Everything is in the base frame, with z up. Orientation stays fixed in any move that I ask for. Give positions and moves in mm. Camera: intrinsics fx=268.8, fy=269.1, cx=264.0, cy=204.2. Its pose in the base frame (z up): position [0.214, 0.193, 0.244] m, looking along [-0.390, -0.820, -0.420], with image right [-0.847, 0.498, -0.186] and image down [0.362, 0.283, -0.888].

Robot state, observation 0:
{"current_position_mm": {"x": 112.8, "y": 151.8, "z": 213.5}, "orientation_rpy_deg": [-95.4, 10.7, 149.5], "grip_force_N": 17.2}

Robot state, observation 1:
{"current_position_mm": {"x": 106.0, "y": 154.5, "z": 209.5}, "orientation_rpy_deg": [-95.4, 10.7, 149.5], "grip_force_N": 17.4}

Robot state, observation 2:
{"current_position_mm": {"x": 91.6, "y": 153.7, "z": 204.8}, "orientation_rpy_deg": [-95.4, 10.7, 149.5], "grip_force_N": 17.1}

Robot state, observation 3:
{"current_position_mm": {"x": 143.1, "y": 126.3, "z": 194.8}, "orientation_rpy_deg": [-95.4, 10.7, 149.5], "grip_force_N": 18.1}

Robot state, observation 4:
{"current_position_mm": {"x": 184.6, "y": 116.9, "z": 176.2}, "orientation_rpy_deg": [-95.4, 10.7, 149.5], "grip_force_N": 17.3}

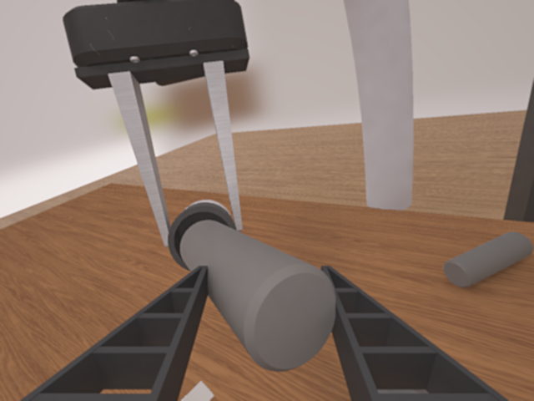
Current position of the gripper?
{"x": 184.6, "y": 116.9, "z": 176.2}
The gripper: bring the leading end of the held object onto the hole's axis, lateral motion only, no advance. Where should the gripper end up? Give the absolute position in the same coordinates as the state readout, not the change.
{"x": 185.7, "y": 116.0, "z": 178.1}
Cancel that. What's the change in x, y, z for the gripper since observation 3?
{"x": 41.5, "y": -9.4, "z": -18.6}
